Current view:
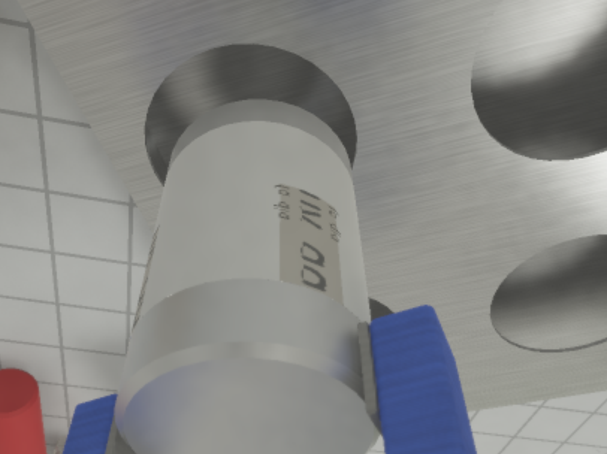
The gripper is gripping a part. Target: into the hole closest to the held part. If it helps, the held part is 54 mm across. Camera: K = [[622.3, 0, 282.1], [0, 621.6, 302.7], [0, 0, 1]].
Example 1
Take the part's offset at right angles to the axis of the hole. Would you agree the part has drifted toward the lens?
No
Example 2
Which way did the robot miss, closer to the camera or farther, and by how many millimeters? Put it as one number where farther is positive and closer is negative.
+5.9 mm
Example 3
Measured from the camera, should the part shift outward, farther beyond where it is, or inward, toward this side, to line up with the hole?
Inward
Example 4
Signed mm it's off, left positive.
-3.4 mm
